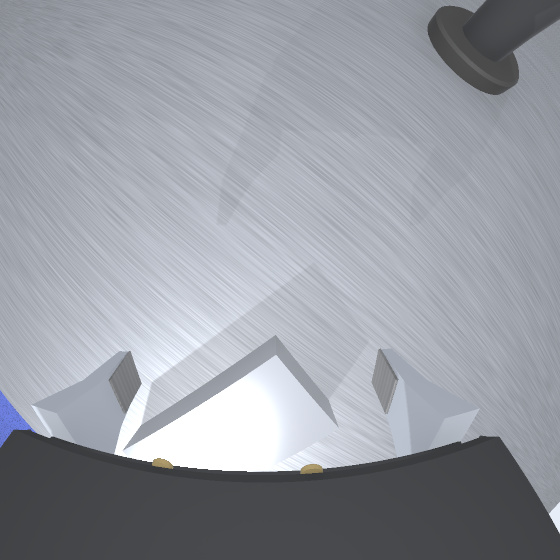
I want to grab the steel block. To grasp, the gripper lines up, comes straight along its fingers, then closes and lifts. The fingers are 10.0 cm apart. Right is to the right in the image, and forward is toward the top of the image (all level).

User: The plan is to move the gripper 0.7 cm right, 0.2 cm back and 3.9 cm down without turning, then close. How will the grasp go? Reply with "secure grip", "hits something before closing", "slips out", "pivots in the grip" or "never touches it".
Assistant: slips out

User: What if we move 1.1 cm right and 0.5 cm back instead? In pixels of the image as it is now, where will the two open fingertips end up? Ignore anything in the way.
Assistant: [161, 380] and [397, 374]

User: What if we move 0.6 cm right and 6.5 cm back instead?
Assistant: [172, 477] and [367, 475]

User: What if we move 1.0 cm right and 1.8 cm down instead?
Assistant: [171, 355] and [381, 350]
